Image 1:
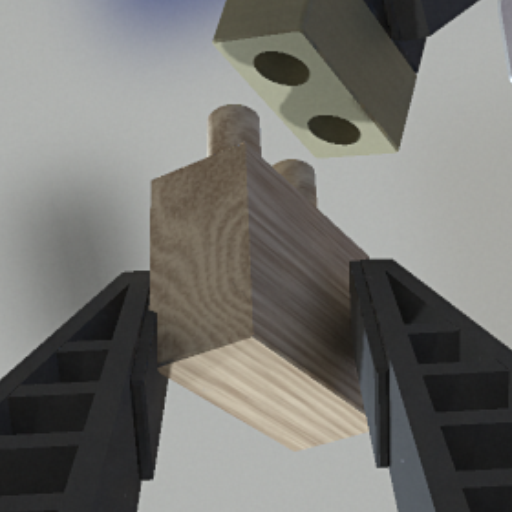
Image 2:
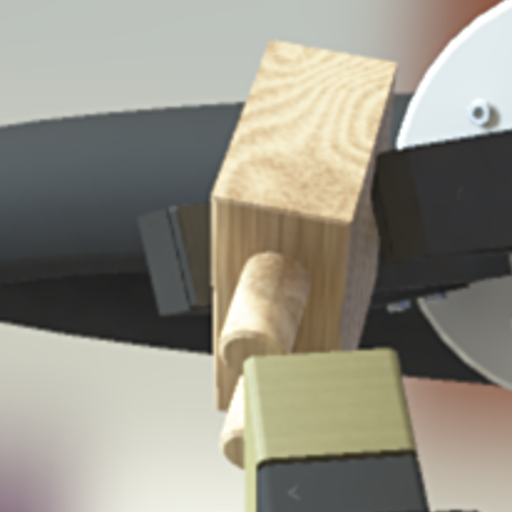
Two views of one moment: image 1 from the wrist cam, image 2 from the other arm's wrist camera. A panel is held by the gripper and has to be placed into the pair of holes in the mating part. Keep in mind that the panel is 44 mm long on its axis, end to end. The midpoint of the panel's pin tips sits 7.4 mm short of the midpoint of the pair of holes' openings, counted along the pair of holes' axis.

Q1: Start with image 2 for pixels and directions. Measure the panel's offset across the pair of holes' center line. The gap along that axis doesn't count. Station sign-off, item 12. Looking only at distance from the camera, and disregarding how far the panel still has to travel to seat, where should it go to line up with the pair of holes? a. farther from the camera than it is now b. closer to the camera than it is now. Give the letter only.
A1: a

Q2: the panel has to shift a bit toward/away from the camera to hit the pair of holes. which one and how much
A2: away, 1 mm

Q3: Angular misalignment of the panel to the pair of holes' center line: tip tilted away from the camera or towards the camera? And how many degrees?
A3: 0°

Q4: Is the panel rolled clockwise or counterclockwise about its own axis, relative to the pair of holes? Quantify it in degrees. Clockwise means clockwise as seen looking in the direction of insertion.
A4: Counterclockwise, 1°

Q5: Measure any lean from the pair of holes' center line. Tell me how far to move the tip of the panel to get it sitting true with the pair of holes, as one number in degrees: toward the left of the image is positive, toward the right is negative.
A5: -19°

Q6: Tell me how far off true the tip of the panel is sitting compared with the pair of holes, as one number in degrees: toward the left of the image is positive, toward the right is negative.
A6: 19°

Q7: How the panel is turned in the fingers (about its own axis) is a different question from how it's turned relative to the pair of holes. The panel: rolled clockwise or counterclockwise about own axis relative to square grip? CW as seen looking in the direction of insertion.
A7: Counterclockwise
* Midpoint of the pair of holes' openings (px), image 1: (308,100)
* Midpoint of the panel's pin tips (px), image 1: (262,145)
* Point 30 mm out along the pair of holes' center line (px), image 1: (259,271)
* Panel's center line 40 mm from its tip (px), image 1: (274,374)
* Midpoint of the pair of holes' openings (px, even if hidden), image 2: (316,455)
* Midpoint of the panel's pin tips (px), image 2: (251,408)
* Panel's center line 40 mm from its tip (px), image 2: (321,184)
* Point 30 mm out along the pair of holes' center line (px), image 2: (288,277)
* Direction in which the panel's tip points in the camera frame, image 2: [-0.17, 0.77, -0.61]
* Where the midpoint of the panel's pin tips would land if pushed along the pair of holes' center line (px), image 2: (256,455)
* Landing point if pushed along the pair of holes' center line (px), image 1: (274,106)

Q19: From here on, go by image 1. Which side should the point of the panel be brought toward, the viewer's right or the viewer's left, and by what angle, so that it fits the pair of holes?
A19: The viewer's right, 16°

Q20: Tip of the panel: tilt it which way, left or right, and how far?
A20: 16° to the right
